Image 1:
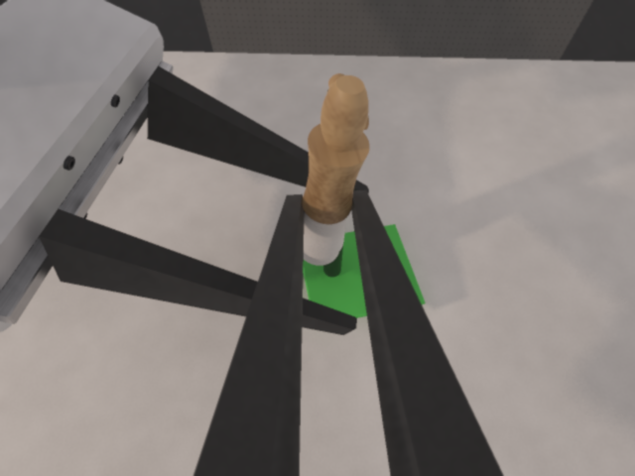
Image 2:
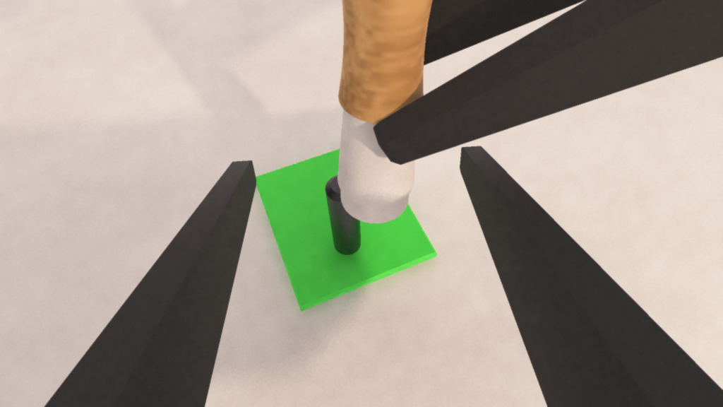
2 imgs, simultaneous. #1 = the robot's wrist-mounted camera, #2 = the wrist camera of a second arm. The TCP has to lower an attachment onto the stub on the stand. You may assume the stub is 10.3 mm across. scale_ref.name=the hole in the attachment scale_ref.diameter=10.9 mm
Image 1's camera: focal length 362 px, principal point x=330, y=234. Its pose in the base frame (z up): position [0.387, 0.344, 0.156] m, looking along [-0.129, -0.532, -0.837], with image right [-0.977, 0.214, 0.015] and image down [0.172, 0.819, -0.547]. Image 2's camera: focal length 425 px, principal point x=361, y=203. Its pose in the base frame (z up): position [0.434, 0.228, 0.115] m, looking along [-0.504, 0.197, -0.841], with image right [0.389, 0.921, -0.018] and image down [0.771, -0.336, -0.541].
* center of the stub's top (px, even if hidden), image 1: x=333, y=232
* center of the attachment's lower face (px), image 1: x=318, y=246
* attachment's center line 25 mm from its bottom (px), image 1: x=324, y=217
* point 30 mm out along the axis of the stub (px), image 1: x=335, y=193
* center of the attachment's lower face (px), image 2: x=374, y=196
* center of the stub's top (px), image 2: x=341, y=184
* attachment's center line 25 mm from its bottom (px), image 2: x=378, y=131
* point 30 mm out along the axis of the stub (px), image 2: x=334, y=113
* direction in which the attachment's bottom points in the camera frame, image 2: [-0.02, 0.63, 0.77]
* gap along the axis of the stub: 1 mm
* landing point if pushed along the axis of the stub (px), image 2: x=374, y=199
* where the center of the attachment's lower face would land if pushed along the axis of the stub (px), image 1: x=318, y=247

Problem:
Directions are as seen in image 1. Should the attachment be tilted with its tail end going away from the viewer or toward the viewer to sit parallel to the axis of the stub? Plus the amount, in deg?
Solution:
3° away

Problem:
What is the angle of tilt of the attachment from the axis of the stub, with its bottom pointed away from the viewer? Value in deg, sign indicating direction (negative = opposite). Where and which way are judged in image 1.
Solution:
3

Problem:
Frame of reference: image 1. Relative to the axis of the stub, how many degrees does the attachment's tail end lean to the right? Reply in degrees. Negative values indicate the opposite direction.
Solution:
6

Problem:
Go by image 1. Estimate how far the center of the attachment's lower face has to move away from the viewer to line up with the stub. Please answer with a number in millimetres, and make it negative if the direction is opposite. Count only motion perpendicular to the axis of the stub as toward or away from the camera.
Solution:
9

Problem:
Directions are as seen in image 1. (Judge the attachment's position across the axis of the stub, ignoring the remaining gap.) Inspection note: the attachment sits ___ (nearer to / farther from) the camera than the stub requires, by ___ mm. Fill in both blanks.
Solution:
Nearer to, 9 mm

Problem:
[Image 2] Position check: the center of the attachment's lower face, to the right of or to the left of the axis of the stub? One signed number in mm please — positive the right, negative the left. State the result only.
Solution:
10

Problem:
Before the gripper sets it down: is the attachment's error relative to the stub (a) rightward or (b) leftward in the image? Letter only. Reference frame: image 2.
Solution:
a
